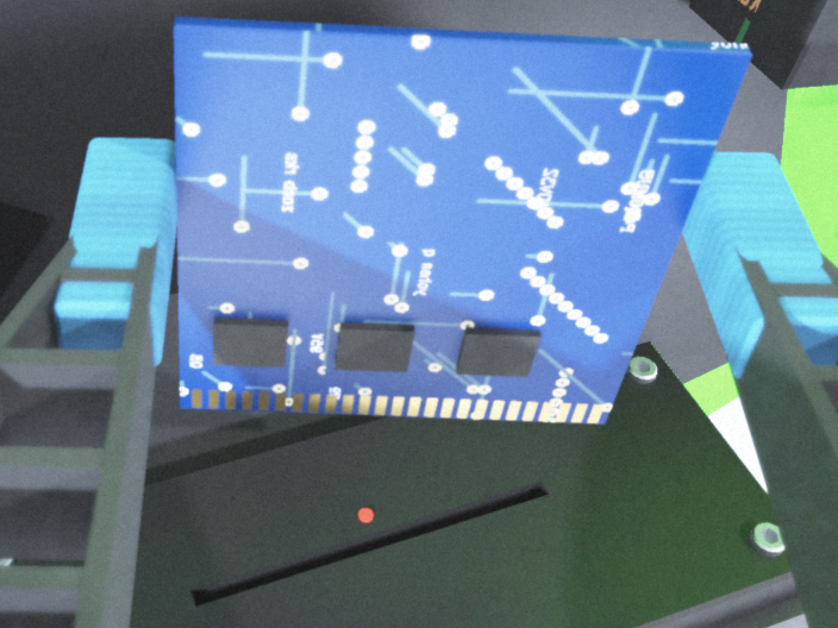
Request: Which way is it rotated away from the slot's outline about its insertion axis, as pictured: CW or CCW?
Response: CW
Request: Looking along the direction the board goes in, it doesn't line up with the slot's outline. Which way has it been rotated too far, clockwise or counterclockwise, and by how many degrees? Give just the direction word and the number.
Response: clockwise 20
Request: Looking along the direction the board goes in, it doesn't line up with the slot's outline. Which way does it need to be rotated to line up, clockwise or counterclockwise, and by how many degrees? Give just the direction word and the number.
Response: counterclockwise 20
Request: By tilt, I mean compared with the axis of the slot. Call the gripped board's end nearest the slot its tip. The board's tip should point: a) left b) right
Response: b
